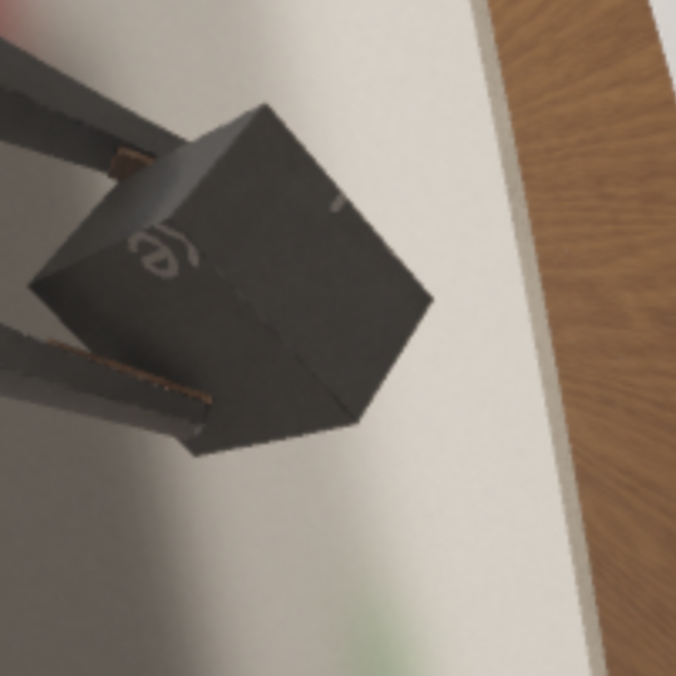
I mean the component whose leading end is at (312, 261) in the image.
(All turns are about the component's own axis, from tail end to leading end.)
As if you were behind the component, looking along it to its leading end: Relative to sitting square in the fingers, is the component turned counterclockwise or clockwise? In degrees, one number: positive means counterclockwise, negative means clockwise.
19
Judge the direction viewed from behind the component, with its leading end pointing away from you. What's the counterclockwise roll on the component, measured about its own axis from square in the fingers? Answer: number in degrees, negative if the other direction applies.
19
